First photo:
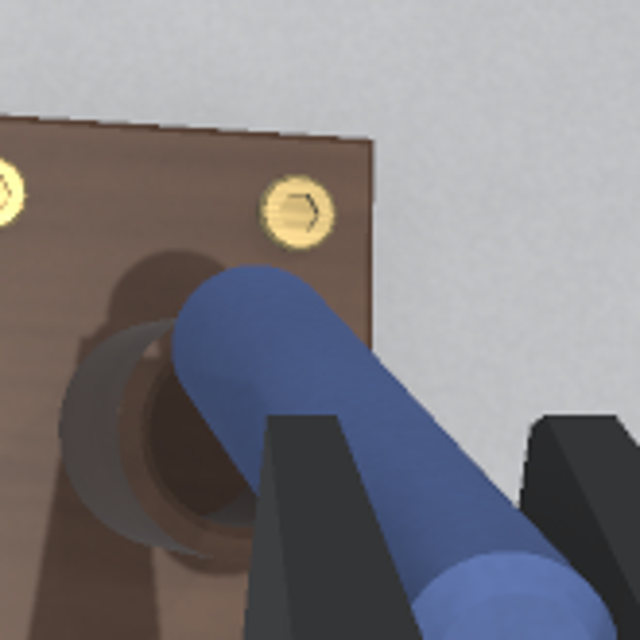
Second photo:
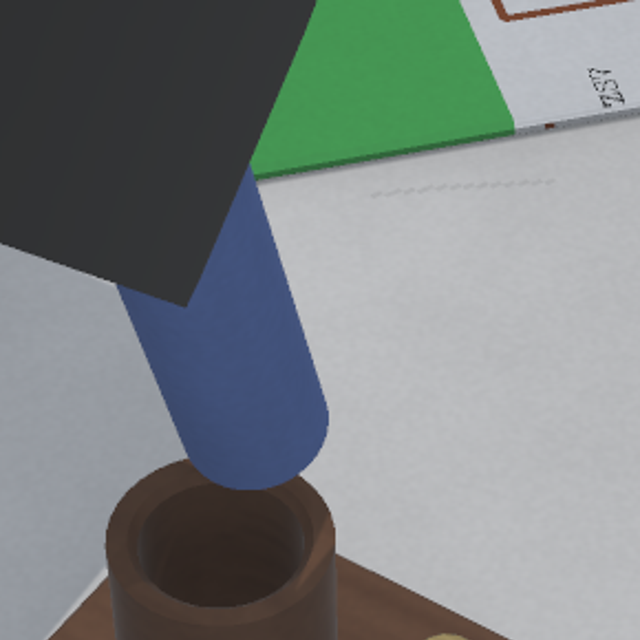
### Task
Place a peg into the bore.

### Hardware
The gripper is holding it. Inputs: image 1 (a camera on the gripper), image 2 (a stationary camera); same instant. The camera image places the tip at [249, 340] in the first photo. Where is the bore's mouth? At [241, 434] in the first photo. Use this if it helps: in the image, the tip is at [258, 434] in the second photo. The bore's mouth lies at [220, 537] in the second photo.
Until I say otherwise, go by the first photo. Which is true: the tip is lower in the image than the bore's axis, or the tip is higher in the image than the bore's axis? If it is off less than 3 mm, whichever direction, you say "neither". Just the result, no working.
higher

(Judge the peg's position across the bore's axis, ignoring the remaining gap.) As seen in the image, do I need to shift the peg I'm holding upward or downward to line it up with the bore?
downward

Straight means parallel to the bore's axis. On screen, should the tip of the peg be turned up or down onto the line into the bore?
down

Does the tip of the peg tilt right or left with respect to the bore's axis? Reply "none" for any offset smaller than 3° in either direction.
none

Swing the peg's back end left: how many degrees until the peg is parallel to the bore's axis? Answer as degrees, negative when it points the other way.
0

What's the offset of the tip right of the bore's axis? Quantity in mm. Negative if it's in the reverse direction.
0
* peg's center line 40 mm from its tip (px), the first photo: [427, 562]
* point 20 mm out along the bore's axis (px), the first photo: [315, 435]
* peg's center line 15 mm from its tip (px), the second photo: [214, 315]
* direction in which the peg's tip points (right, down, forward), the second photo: [0.07, 0.41, 0.91]
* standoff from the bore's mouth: 5 mm
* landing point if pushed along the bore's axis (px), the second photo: [261, 482]
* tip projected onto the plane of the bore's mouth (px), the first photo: [233, 342]

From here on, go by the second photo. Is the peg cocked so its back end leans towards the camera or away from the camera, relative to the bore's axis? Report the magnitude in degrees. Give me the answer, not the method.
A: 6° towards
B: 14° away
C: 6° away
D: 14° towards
D

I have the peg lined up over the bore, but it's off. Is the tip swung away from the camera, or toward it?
Away from the camera.

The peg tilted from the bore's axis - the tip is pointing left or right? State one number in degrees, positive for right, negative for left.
9

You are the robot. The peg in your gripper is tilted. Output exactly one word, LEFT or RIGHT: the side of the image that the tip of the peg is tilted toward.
RIGHT

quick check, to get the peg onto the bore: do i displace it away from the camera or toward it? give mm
toward the camera, 5 mm

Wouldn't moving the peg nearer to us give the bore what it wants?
Yes
